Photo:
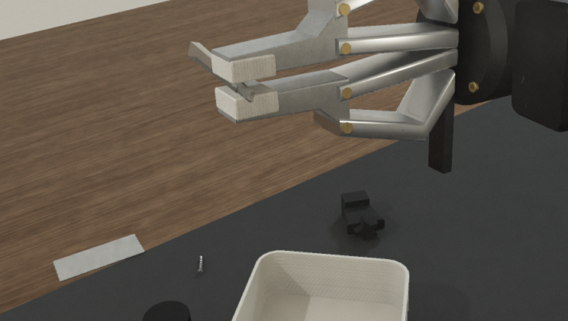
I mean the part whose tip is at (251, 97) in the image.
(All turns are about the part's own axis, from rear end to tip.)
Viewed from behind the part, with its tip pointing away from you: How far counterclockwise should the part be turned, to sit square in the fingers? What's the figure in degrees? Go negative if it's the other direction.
-17
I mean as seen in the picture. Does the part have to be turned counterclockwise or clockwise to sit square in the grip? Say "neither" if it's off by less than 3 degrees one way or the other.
Counterclockwise
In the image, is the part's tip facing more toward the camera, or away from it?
Toward
